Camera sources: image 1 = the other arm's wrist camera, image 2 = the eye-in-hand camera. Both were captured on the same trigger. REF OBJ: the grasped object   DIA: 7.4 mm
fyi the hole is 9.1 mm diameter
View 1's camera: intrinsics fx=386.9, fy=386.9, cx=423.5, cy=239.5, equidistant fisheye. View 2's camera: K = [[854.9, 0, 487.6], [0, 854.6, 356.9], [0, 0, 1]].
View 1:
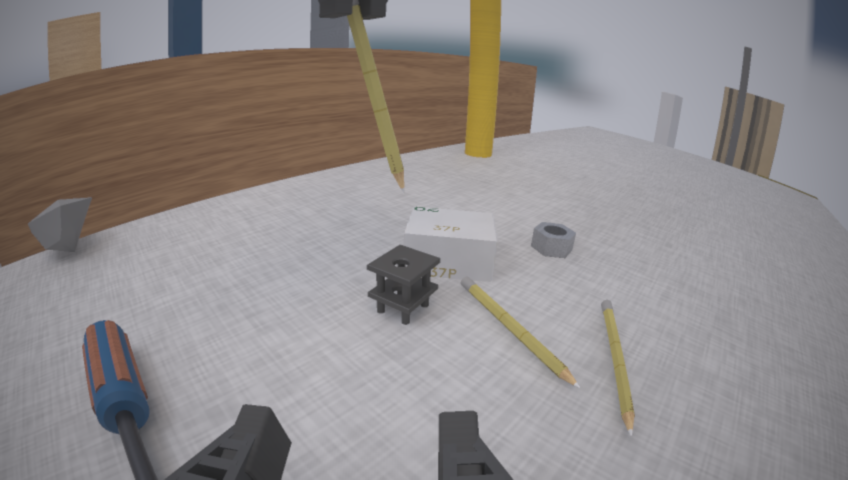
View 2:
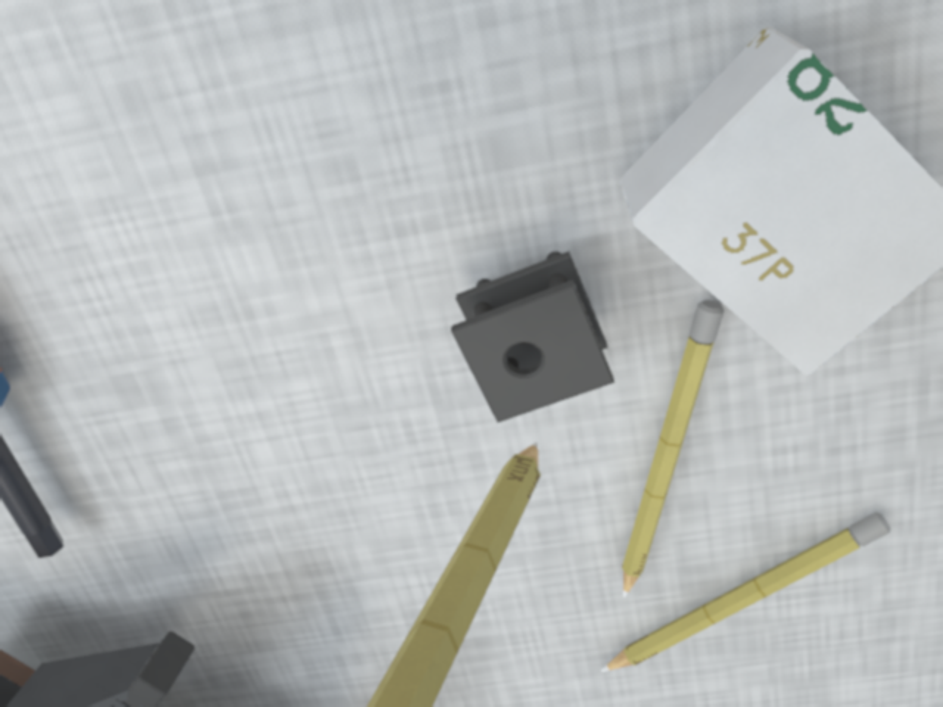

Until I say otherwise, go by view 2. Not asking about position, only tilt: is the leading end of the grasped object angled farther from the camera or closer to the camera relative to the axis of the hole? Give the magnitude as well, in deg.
10° farther
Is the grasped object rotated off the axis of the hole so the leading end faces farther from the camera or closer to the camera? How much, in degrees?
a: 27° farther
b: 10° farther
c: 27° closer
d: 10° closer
b
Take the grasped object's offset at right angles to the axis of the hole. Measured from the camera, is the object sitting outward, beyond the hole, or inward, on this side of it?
Inward
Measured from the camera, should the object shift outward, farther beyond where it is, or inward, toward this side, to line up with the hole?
Outward
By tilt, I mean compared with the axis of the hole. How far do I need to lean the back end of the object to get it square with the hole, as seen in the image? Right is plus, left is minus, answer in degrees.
13°
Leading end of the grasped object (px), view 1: (403, 193)
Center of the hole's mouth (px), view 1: (401, 262)
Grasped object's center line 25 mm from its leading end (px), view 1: (391, 148)
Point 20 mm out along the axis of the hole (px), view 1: (402, 229)
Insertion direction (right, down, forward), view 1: [-0.05, 0.90, 0.44]
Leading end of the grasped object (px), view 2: (536, 443)
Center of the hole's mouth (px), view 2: (523, 360)
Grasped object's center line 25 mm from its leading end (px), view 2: (505, 502)
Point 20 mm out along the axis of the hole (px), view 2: (524, 403)
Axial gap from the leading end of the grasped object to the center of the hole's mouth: 39.6 mm
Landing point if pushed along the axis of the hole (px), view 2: (533, 350)
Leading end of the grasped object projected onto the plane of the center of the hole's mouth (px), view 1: (402, 259)
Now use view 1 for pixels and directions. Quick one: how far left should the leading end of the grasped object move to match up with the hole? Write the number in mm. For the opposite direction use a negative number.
0.4
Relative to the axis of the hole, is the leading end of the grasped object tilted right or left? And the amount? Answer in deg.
17° right
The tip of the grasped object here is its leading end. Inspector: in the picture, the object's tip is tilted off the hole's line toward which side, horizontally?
Right
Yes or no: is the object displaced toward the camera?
No
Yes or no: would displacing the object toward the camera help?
Yes
